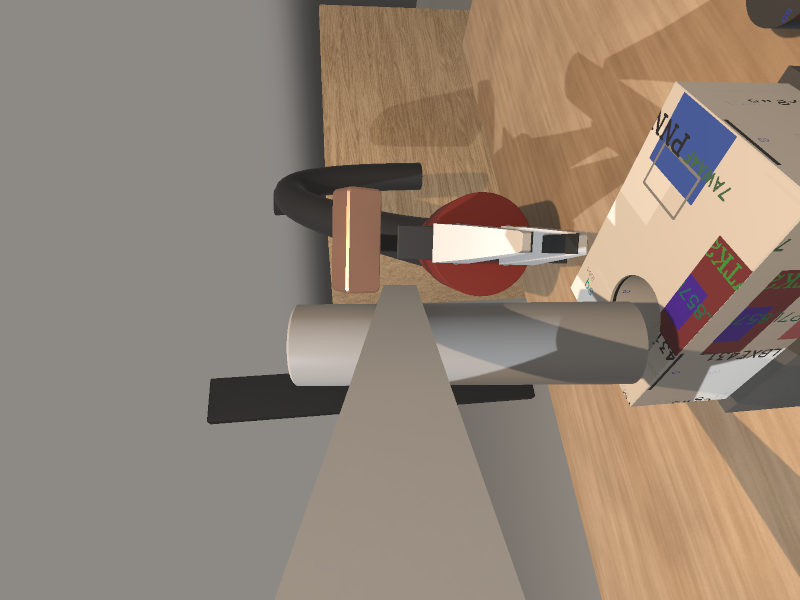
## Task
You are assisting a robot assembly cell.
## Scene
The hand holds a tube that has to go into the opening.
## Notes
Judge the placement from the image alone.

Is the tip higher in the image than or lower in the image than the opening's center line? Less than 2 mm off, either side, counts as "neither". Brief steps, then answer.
Tip at (627, 342), opening at (632, 314)
Gap along the axis ≈ 11.4 mm
Pushed straight in, it lands at (663, 340)
Its miss has a component of 26.9 px down in the image
Scale that way ≈ 3.31 px/mm
Offset = 26.9 / 3.31 = 8.1 mm
Final answer: lower

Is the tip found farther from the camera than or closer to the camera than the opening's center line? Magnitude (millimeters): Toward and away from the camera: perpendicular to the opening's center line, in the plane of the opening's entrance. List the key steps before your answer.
Tip at (627, 342), opening at (632, 314)
Gap along the axis ≈ 11.4 mm
Pushed straight in, it lands at (663, 340)
Its miss has a component of 28.1 px closer to the camera
Scale that way ≈ 2.18 px/mm
Offset = 28.1 / 2.18 = 12.9 mm
Final answer: closer, 12.9 mm

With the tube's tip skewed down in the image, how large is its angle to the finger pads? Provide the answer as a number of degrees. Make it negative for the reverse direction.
-1

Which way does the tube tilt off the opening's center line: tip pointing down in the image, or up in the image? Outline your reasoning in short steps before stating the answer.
Tip at (627, 342)
50 mm back along its center line: (451, 343)
If it were straight, that would be at (456, 353)
The difference has a component of 9.3 px up in the image
At about 3.6 px/mm, that's 9.3 / 3.6 = 2.6 mm
Its back end leans asin(2.6 / 50) = 3° that way, so its tip points down in the image
Final answer: down

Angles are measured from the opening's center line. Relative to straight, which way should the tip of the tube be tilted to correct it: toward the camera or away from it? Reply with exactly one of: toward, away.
away

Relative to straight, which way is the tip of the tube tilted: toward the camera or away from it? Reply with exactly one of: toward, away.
toward

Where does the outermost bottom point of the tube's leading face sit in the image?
(629, 383)

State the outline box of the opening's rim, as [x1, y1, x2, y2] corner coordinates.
[609, 275, 660, 355]

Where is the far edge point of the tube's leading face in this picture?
(609, 342)

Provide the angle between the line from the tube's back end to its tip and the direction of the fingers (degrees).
91°

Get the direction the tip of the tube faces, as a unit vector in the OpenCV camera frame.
[1.00, -0.01, -0.02]

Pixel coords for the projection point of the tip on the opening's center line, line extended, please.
(599, 316)

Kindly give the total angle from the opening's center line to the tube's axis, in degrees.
9°
